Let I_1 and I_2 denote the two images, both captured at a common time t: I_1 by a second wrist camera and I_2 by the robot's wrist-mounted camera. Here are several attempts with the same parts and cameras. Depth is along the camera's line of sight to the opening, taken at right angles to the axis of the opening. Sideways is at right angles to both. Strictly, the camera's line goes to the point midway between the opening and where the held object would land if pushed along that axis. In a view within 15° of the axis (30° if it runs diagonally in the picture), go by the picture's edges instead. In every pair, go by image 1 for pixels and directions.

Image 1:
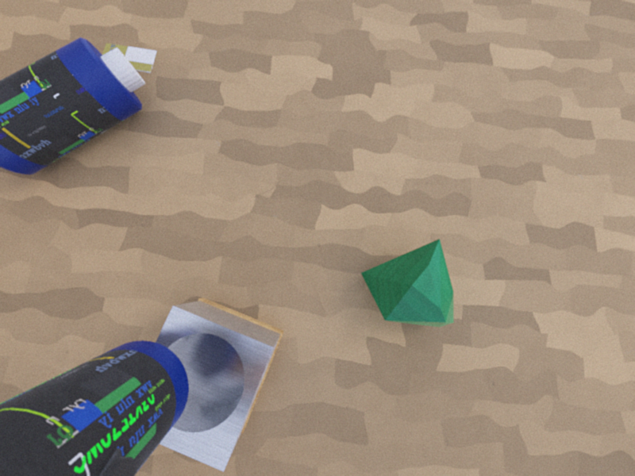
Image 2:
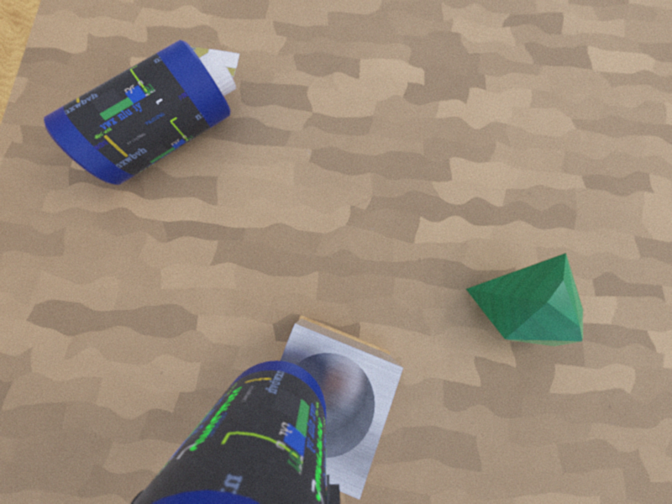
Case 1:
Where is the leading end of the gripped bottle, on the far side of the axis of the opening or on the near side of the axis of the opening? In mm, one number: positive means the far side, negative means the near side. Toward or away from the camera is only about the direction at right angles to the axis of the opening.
18.7
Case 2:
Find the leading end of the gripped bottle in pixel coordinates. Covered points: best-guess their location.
(141, 388)
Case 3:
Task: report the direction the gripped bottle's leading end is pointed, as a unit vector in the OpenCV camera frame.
[-0.04, 0.07, 1.00]
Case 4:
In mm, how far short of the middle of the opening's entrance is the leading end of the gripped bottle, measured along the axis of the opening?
7.9 mm

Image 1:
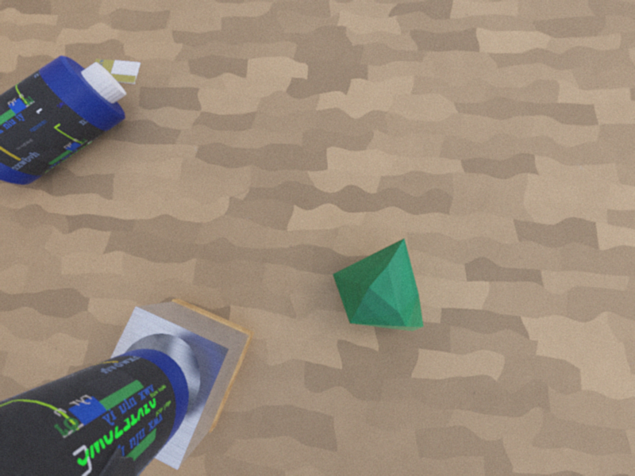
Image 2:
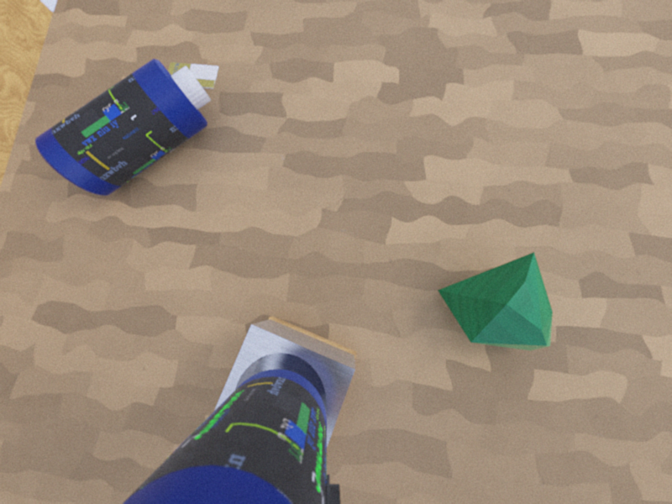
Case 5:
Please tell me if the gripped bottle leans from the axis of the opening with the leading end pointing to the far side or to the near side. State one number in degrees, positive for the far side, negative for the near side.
4
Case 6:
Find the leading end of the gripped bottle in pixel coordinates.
(141, 398)
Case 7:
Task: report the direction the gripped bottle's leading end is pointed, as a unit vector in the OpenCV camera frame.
[-0.03, 0.17, 0.99]
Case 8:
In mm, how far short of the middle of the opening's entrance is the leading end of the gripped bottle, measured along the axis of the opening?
12.4 mm

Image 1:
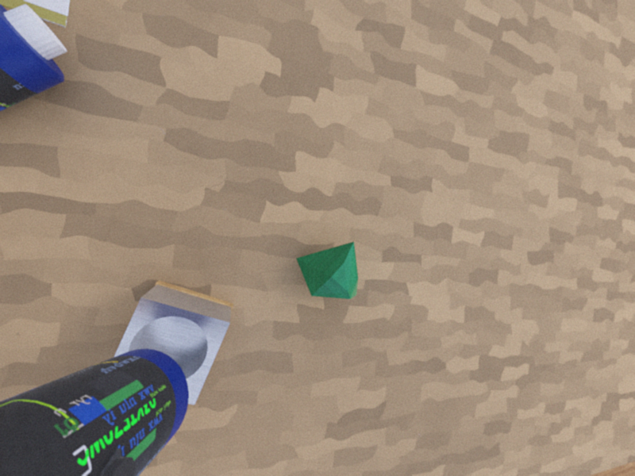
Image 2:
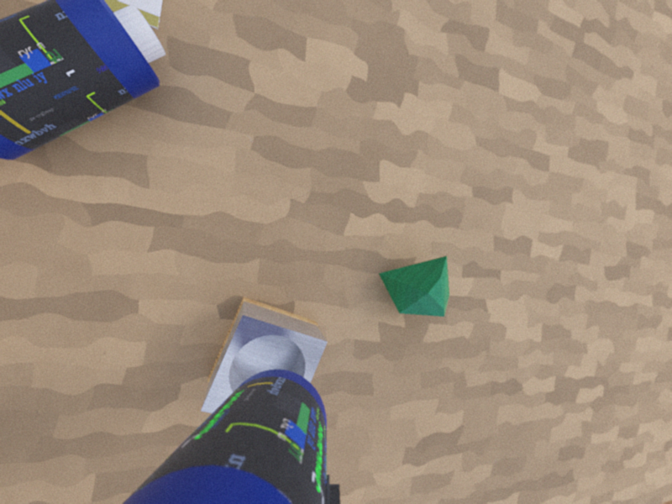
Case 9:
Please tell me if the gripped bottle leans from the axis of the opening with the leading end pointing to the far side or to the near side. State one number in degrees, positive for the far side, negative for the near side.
6
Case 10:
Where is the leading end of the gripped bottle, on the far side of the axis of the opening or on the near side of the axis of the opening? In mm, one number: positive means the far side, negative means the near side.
-2.9
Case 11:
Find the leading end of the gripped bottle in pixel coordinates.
(141, 398)
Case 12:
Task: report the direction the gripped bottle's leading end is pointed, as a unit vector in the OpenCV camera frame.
[-0.03, 0.17, 0.99]
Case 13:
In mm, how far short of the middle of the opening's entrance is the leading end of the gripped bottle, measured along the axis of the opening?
51.7 mm

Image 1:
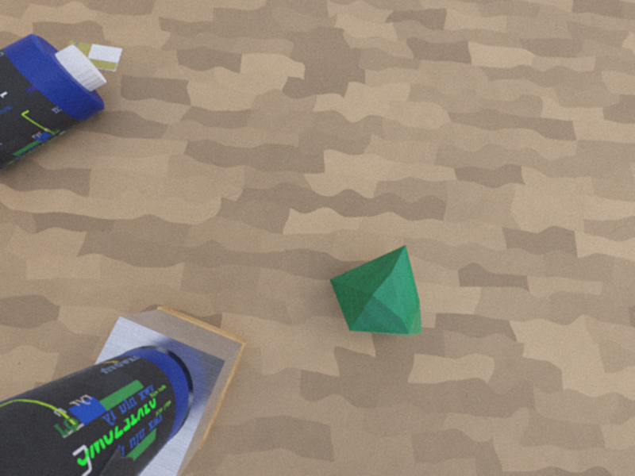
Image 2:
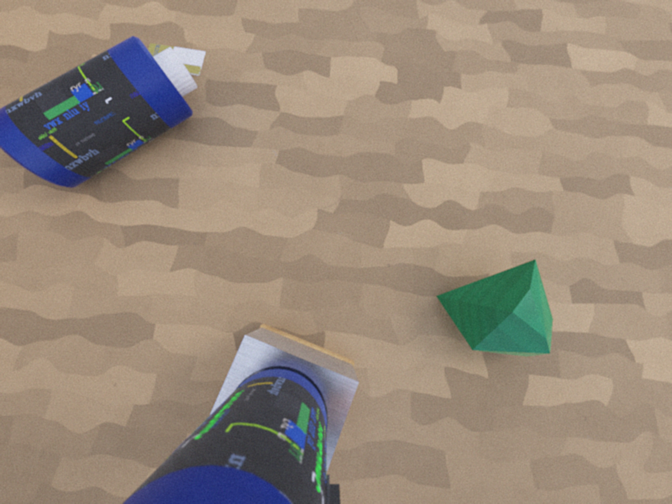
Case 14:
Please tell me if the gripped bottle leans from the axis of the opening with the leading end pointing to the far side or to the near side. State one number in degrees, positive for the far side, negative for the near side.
0
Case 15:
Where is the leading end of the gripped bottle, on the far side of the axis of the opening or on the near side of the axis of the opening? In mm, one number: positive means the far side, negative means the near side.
0.0
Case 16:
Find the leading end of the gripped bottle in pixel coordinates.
(141, 398)
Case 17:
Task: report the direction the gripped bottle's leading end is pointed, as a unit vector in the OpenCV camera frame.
[-0.03, 0.17, 0.99]
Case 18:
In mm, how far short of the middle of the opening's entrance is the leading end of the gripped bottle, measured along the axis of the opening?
1.6 mm

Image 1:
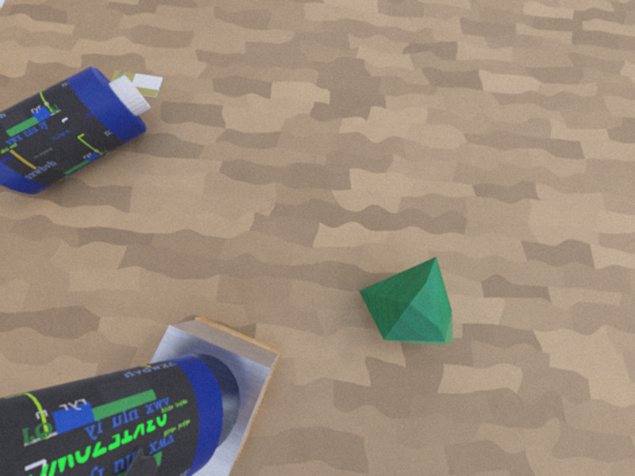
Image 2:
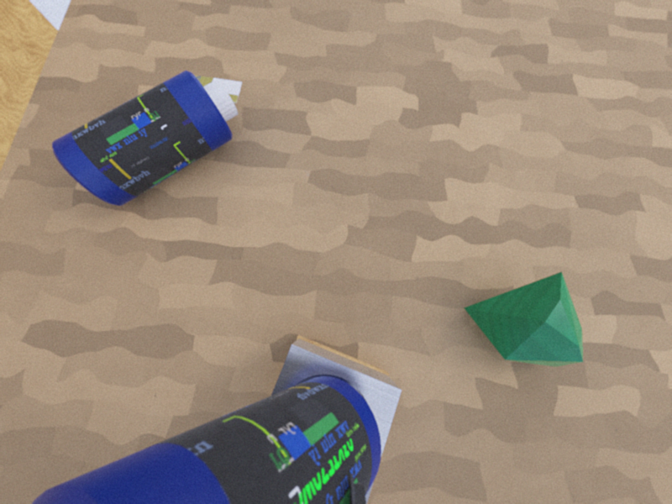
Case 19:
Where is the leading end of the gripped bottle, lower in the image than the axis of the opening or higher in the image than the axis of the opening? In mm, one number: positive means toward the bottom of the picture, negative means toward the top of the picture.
-2.3
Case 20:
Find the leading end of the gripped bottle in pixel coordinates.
(188, 409)
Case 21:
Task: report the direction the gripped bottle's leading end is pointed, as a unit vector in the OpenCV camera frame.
[0.43, 0.21, 0.88]
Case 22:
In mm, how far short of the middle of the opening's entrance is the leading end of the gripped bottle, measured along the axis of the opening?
11.4 mm

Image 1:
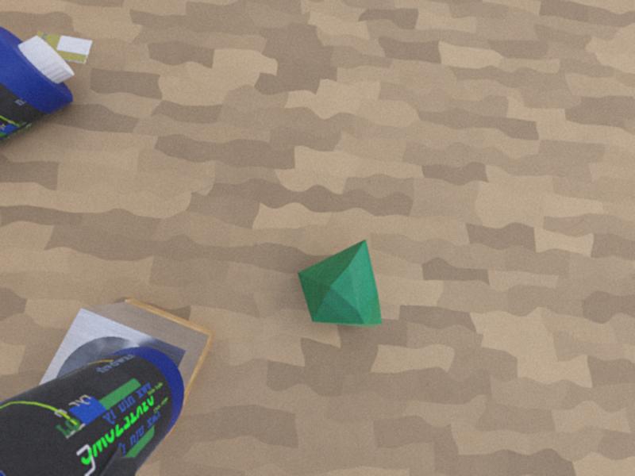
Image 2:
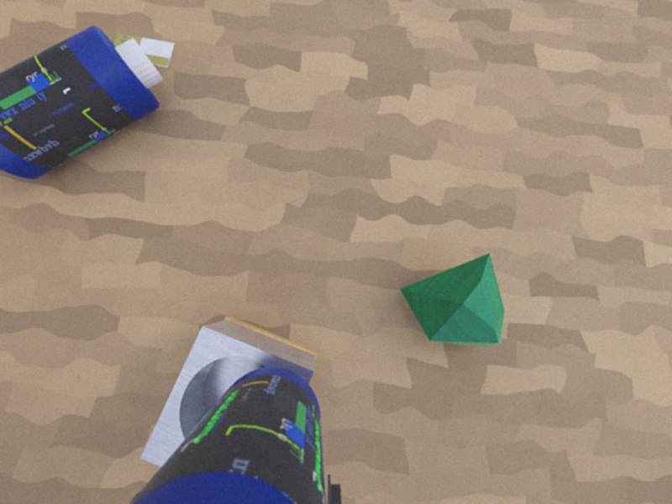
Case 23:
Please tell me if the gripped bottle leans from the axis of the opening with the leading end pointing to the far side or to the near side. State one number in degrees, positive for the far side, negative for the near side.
1
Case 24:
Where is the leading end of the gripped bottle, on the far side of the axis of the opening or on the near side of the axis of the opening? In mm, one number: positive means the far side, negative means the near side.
-14.4
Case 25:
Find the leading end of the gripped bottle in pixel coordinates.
(135, 396)
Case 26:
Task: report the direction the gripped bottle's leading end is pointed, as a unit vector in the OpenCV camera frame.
[-0.08, 0.14, 0.99]
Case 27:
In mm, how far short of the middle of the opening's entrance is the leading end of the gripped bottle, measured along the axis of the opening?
4.9 mm
